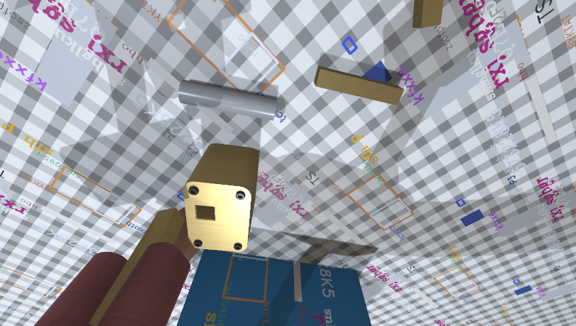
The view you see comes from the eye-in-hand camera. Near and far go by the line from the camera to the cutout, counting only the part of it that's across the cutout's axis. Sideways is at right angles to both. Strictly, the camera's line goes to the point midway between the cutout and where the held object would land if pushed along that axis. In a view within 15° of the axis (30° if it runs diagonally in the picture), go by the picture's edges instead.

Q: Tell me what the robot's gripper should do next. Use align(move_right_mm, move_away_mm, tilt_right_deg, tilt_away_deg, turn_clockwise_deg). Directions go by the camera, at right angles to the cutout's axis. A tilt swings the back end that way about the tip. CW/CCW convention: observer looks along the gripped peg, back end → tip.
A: align(14.3, 0.6, -1, -2, 23)
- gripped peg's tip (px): (172, 215)
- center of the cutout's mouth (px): (205, 213)
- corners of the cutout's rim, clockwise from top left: (195, 205), (213, 207), (214, 220), (196, 218)
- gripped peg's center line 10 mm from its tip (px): (163, 231)
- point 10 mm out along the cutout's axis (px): (199, 227)
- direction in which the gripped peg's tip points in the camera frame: [-0.03, -0.55, 0.83]
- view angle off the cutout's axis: 47.4 degrees
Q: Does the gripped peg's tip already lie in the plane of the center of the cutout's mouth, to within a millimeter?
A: no
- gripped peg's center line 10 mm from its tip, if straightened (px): (162, 231)
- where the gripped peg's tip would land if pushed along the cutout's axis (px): (179, 202)
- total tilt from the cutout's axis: 2.1 degrees
